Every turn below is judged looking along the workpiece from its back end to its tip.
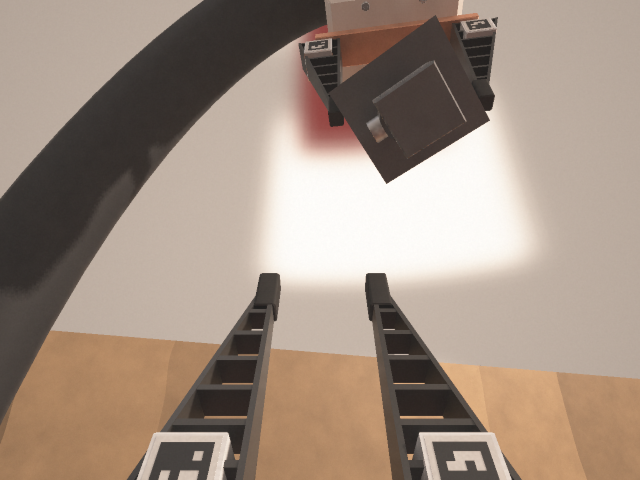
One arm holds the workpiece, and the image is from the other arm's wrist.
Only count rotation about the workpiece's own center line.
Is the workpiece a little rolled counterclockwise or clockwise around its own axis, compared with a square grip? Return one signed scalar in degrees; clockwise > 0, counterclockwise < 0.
28
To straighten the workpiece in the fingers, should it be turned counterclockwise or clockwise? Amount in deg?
counterclockwise, 28°
